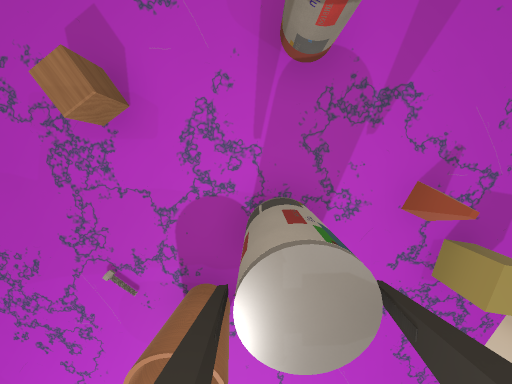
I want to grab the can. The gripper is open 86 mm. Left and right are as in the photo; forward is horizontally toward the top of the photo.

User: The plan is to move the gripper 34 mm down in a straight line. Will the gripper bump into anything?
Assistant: No.
